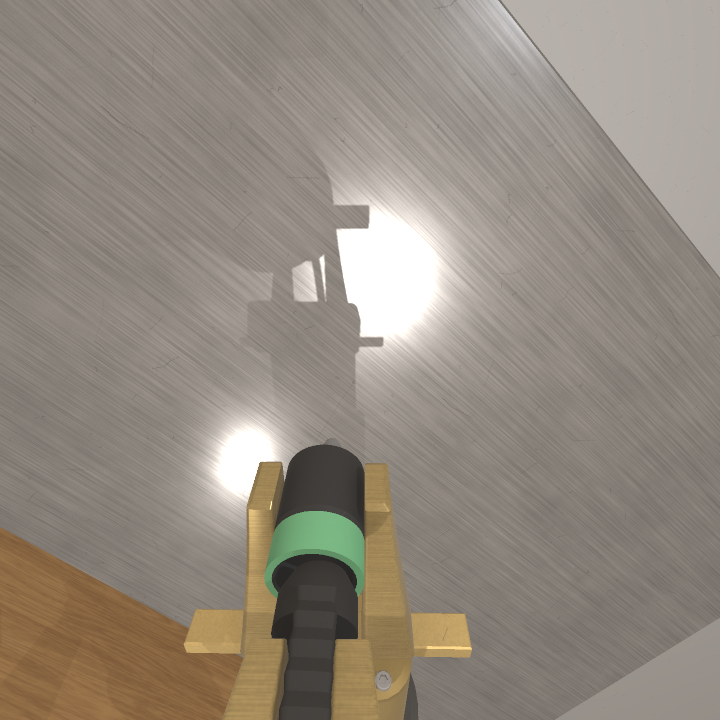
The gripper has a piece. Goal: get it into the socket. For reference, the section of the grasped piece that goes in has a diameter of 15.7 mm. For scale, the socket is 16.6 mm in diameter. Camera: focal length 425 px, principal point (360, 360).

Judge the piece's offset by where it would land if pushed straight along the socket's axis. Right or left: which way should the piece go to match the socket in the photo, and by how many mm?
Left, 1.1 mm
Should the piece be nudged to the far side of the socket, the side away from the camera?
Yes
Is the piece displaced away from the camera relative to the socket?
No
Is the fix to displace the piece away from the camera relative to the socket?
Yes
